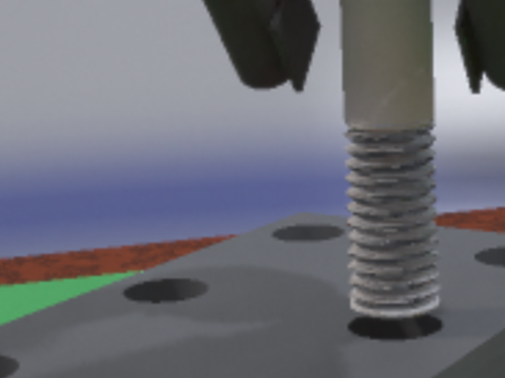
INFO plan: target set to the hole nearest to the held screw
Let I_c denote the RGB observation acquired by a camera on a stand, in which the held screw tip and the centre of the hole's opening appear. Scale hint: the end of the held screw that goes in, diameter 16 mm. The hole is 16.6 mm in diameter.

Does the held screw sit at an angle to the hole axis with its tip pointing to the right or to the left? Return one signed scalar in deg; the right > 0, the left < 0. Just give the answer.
0
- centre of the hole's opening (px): (395, 325)
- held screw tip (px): (394, 305)
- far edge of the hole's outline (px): (394, 310)
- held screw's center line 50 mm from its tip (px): (386, 17)
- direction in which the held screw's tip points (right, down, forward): [0.03, 0.99, 0.11]
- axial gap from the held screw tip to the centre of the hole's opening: 3 mm
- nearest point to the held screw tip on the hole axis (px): (394, 305)
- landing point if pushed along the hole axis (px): (395, 325)
